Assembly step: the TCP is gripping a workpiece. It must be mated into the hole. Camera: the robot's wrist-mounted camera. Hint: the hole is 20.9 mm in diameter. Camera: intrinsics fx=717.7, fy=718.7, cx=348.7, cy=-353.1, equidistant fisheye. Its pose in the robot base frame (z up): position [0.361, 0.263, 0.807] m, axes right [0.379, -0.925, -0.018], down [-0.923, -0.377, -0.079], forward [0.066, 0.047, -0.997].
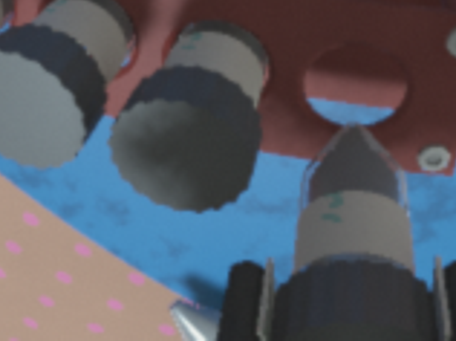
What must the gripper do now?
Swing the workpiece's back end 4 degrees toward the camera, pivoting on its tip. Shift the workpiece 10 mm toward the camera. Then push it straight in.
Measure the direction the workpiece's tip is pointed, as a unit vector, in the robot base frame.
[0.06, 0.04, -1.00]
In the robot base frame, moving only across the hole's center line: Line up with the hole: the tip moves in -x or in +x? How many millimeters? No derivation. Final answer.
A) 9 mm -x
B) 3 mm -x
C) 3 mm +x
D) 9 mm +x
D
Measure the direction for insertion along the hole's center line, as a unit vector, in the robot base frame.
[0.00, 0.00, -1.00]
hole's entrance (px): (355, 91)
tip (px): (353, 130)
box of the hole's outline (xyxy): [303, 47, 406, 131]
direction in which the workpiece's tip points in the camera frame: [0.00, 0.00, 1.00]
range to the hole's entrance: 15.4 cm
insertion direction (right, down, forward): [0.02, 0.08, 1.00]
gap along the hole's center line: 0 mm
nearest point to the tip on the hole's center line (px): (354, 91)
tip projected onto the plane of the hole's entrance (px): (353, 129)
